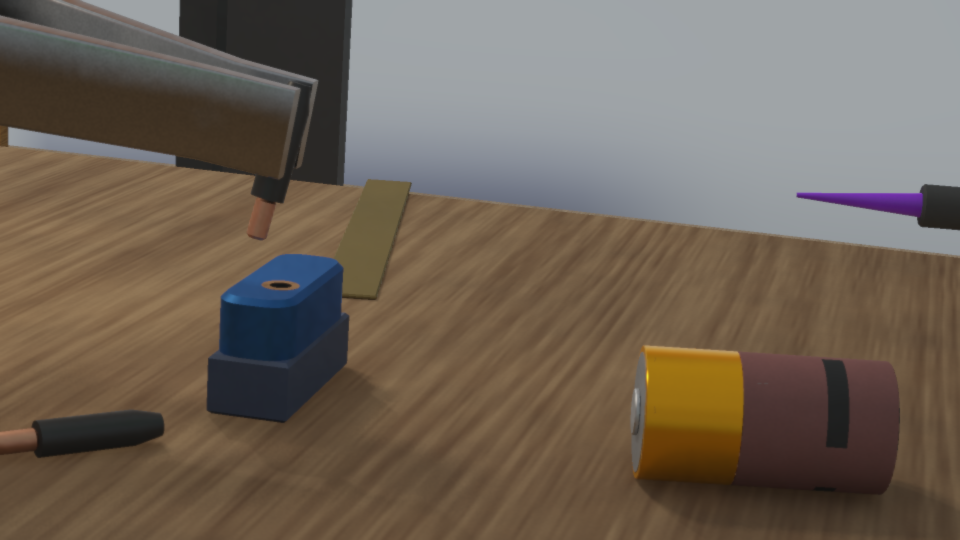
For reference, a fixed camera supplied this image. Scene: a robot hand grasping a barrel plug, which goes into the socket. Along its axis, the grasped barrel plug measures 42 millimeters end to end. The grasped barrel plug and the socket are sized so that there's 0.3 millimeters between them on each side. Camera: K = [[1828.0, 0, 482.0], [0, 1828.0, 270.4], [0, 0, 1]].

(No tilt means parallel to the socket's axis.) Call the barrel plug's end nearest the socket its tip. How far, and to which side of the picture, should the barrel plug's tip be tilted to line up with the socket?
14° to the right
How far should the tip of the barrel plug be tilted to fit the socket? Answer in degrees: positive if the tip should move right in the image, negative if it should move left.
+14°
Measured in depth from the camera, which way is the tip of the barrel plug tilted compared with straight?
Toward the camera
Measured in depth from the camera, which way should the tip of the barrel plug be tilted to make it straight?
Away from the camera
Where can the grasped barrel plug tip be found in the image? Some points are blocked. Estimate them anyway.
(255, 238)
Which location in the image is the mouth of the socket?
(280, 285)
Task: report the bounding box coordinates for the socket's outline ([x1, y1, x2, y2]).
[269, 282, 291, 288]
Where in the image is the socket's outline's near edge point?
(280, 288)
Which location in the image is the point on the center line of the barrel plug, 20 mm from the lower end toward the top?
(276, 165)
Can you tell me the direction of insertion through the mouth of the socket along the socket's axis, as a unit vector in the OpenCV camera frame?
[-0.07, 0.97, 0.24]
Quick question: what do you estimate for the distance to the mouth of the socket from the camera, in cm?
48.8 cm
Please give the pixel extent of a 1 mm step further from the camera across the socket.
1.0
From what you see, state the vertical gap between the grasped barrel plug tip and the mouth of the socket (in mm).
12.5
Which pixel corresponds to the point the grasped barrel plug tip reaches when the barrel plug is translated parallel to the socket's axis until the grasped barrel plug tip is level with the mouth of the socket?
(253, 284)
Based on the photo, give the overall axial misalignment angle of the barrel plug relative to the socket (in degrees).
15
